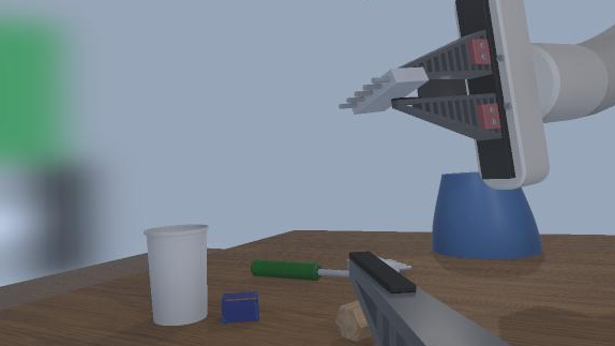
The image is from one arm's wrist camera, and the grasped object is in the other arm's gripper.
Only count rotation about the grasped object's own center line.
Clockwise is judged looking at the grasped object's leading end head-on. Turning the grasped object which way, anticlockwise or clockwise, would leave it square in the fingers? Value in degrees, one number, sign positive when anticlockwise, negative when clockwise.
-18
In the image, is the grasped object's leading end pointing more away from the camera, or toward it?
Toward
